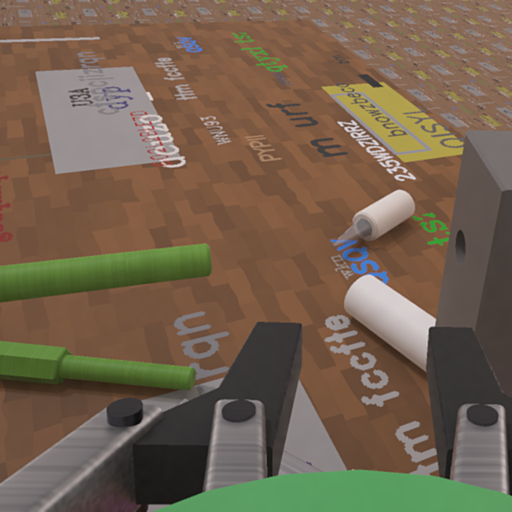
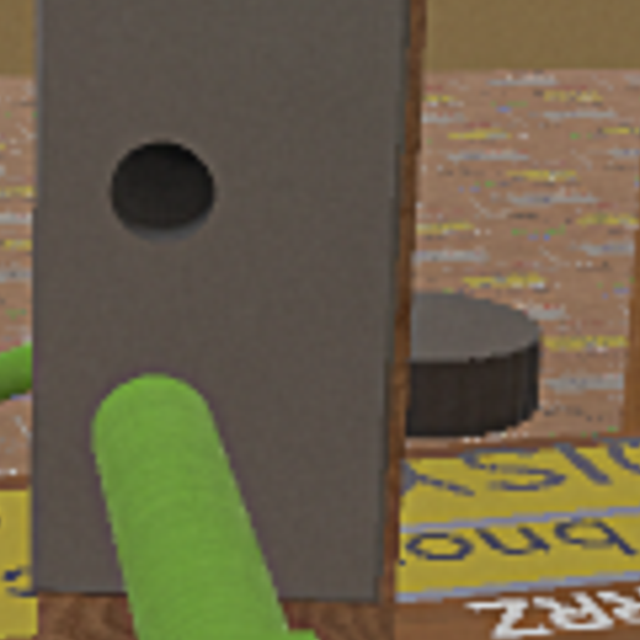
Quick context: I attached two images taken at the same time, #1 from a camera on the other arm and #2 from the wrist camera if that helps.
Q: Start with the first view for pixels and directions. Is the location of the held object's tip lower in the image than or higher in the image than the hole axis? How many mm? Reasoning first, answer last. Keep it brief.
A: Tip at [210, 259], hole at [460, 247]
Gap along the axis ≈ 67.8 mm
Pushed straight in, it lands at [463, 254]
Its miss has a component of 7.4 px toward the bottom of the picture
Scale that way ≈ 3.56 px/mm
Offset = 7.4 / 3.56 = 2.1 mm
Answer: 2.1 mm lower

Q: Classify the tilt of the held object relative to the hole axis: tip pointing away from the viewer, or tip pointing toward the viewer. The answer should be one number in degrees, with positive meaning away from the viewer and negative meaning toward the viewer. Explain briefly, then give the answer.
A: If it were straight, the held object would be seen about 94° from end-on
It's seen about 86° from end-on
Its rear end leans 94 - 86 = 8° toward the viewer, so its tip points away from the viewer
Answer: 8

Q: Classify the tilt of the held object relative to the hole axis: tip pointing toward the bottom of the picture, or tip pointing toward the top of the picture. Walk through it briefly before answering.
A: Tip at [210, 259]
30 mm back along its center line: [79, 274]
If it were straight, that would be at [81, 262]
The difference has a component of 12.6 px toward the bottom of the picture
At about 4.17 px/mm, that's 12.6 / 4.17 = 3.0 mm
Its rear end leans asin(3.0 / 30) = 6° that way, so its tip points toward the top of the picture
Answer: up

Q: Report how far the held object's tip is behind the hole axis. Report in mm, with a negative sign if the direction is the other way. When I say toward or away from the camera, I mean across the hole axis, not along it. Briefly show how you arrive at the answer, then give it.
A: The first view: tip at [210, 259], hole at [460, 247]
The second view: tip at [151, 429], hole at [162, 192]
Let g be the gap along the axis, d the offset away from the first view's camera, and s the offset downward in the first view
s ≈ 2.1 mm
In the first view it looks 64.0 mm out along the axis: 0.96 g + 0.29 d = 64.0
In the second view it looks 3.6 mm across the axis (right is positive): -0.68 d + 0.74 s = 3.6
Solving: g = 67.6 mm, d = -3.0 mm
Answer: -3.0

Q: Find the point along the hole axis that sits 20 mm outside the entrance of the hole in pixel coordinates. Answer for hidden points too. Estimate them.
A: [391, 248]

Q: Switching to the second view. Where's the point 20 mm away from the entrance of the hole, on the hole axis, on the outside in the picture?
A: [147, 248]

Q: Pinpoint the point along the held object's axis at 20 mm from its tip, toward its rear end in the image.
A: [183, 537]

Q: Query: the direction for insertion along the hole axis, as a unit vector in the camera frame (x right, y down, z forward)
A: [-0.07, -0.27, 0.96]

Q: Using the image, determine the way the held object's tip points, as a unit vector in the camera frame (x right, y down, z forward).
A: [-0.24, -0.28, 0.93]

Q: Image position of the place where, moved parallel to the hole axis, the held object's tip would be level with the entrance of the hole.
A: [202, 194]

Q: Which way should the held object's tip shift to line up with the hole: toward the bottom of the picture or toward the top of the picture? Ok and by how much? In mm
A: 0.2 mm up

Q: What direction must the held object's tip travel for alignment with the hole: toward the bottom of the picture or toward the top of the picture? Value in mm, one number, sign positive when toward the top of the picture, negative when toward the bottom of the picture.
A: 0.2
